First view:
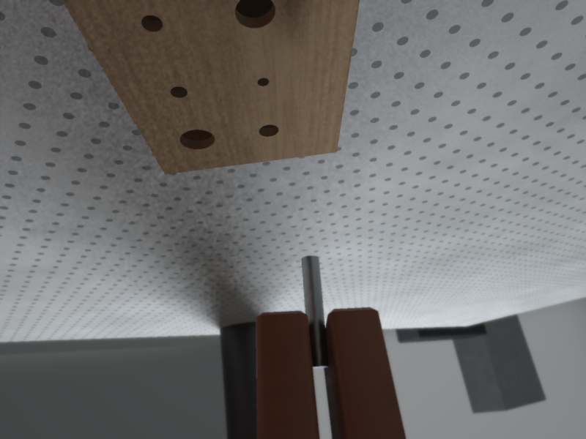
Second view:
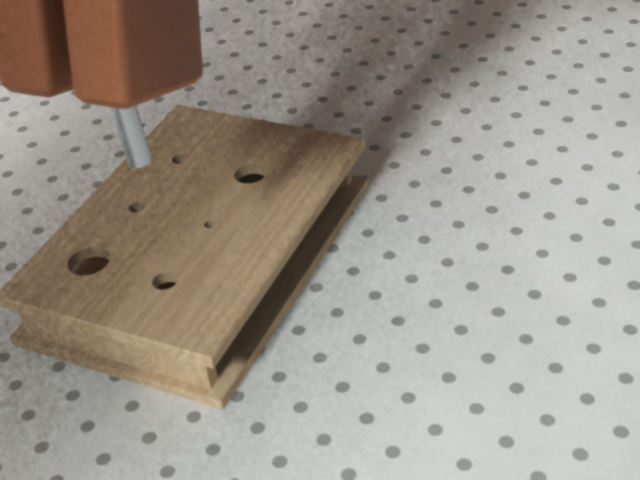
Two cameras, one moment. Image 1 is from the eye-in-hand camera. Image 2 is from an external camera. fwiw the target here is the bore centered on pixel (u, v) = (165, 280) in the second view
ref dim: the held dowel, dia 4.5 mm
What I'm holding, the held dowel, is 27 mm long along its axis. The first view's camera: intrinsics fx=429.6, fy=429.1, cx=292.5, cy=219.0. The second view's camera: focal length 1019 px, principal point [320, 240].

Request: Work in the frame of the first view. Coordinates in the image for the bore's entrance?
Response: [268, 130]

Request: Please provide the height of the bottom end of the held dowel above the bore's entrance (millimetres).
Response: 36.9 mm

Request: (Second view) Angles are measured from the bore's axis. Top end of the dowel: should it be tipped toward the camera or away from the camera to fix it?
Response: toward

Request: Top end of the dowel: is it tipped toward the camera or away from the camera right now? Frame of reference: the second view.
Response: away

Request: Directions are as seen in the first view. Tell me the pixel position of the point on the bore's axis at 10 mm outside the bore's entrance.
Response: [273, 161]

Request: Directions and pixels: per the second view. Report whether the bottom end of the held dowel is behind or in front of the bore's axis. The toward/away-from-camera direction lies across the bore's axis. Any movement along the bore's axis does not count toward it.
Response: in front

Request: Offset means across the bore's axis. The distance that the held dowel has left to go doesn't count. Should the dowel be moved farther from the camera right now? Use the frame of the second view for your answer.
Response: Yes

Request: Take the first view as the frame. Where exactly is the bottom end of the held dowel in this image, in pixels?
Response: [310, 258]

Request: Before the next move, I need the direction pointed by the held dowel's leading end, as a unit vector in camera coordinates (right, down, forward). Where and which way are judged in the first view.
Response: [-0.06, -0.91, 0.42]

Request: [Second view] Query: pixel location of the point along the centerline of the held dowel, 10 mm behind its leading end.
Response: [125, 114]

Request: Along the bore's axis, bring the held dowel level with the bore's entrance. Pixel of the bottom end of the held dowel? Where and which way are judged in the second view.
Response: [176, 303]

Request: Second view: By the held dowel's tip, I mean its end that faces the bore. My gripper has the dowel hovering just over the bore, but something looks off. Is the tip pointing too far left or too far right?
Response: Too far right.

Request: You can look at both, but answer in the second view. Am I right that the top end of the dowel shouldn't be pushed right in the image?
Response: No

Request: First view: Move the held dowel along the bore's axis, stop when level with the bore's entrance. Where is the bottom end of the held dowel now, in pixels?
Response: [290, 138]

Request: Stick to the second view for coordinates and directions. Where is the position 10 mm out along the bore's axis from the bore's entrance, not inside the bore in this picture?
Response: [155, 245]

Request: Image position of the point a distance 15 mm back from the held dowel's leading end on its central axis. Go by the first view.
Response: [314, 316]

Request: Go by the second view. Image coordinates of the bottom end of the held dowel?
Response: [139, 161]

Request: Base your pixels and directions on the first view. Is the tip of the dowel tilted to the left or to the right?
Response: The tip is tilted to the right.

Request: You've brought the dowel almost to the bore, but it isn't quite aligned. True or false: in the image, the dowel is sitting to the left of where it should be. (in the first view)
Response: False
